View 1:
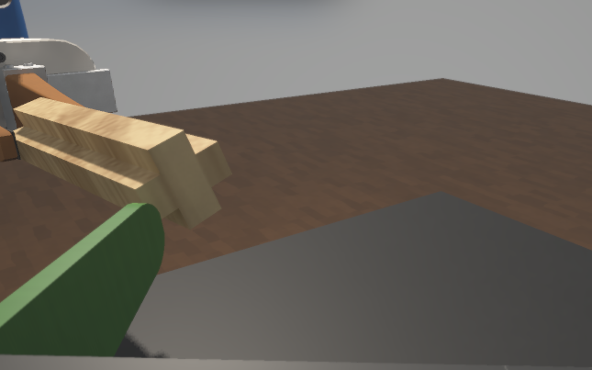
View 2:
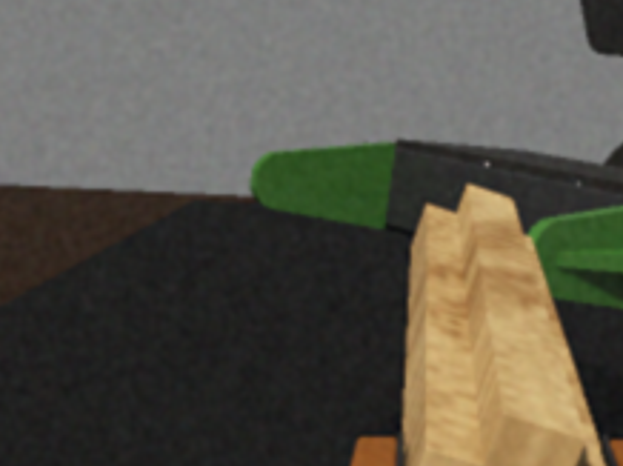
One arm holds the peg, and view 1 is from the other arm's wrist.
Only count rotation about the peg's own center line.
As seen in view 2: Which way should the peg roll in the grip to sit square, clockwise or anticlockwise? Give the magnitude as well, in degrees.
anticlockwise, 18°
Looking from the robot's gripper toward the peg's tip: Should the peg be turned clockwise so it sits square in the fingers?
no
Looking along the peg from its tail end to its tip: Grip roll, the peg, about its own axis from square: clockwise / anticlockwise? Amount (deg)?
clockwise, 18°
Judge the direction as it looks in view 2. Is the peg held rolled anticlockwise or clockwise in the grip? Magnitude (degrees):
clockwise, 18°
